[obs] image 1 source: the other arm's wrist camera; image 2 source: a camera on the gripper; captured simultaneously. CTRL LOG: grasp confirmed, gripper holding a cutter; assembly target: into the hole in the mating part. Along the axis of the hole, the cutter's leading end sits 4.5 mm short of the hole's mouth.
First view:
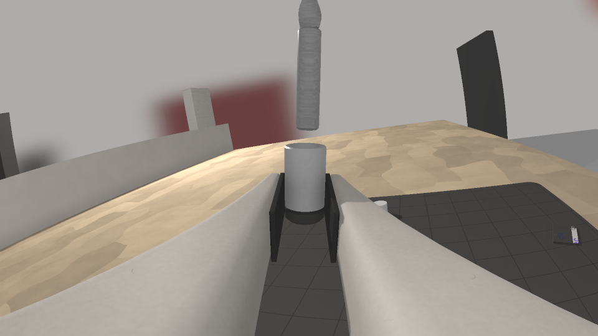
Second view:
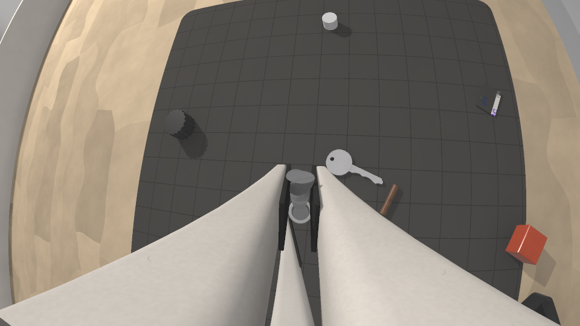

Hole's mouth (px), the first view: (305,145)
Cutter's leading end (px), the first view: (307,129)
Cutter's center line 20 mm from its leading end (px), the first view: (308,67)
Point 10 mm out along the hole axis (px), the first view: (305,113)
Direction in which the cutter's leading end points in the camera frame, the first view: [-0.02, 0.97, 0.23]
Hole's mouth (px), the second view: (300,211)
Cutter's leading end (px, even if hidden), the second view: (299,202)
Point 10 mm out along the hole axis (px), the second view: (300,210)
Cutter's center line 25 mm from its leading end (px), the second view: (299,197)
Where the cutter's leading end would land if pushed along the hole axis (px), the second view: (299,202)
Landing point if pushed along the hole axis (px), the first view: (307,143)
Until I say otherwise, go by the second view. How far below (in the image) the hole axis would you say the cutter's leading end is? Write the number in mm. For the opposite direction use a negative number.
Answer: -4.4
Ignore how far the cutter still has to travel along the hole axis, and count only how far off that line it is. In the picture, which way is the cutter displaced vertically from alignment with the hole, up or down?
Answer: Up
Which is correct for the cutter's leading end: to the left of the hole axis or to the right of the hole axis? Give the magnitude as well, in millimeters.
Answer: 0.5 mm left
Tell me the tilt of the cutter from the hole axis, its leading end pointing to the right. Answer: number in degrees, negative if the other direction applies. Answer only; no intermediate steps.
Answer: -1
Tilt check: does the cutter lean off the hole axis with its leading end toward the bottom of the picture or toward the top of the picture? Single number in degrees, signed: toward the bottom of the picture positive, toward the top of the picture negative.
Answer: 0
